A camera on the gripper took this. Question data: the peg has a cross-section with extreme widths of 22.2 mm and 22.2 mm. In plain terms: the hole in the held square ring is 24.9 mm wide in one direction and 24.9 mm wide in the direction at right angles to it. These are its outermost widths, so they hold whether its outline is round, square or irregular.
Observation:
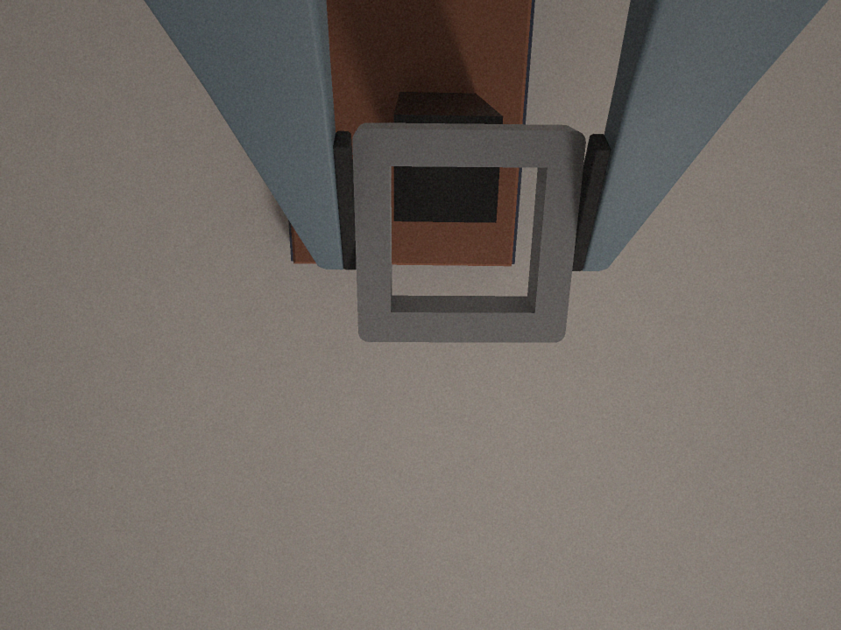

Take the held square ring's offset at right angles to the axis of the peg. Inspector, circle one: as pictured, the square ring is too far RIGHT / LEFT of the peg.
Right
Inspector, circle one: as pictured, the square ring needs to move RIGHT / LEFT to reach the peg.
Left
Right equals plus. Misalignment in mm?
1.5 mm
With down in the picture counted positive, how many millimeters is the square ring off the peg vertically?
5.7 mm
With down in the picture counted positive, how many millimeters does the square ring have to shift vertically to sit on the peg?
-5.7 mm
